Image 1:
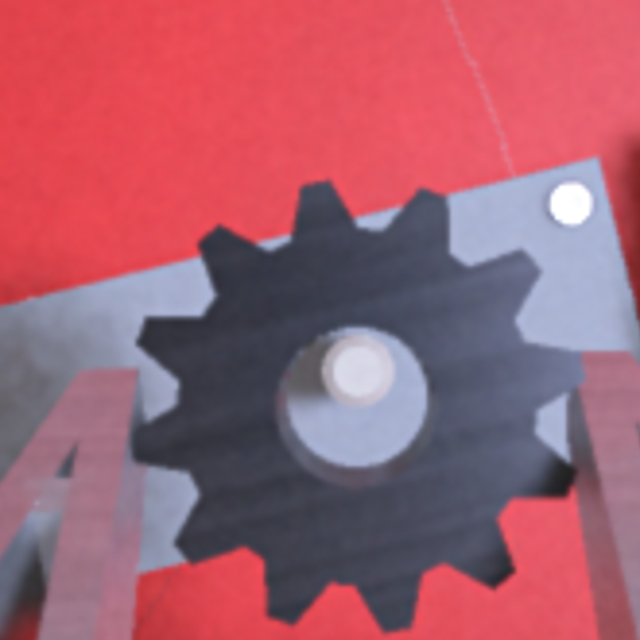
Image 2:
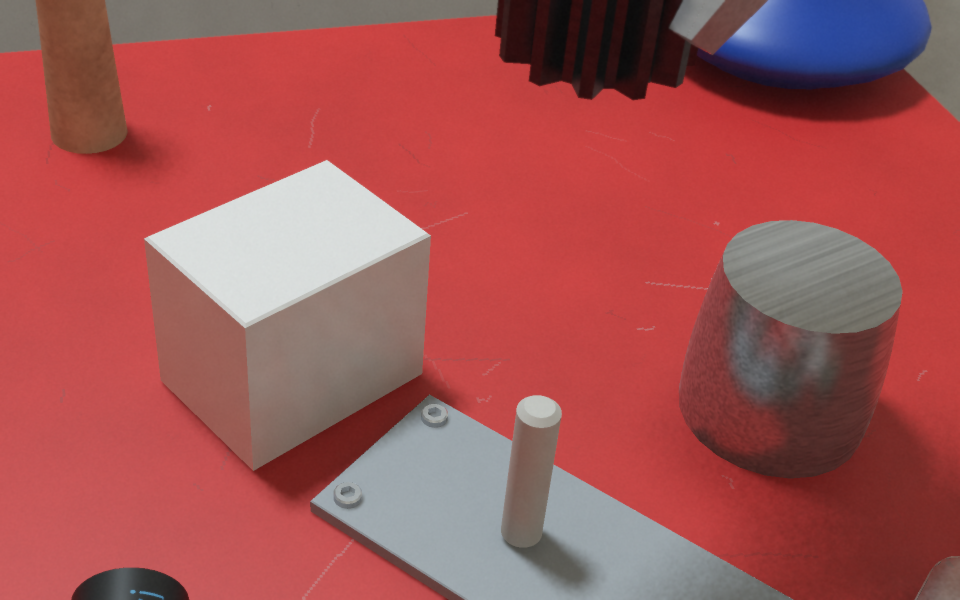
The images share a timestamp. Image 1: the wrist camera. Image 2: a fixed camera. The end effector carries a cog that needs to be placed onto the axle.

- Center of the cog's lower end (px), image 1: (357, 397)
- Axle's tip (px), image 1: (358, 371)
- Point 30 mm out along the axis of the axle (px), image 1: (359, 379)
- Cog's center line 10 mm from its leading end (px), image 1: (356, 403)
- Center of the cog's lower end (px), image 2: (594, 47)
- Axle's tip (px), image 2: (539, 406)
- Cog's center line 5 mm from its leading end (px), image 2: (599, 17)
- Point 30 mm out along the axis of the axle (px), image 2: (558, 282)
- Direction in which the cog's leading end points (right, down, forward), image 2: [-0.08, 0.76, 0.64]
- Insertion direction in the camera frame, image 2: [-0.08, 0.76, 0.64]
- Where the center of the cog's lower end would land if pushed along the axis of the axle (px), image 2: (541, 407)
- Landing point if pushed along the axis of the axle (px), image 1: (355, 371)

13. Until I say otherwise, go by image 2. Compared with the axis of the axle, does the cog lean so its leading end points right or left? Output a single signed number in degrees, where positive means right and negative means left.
0
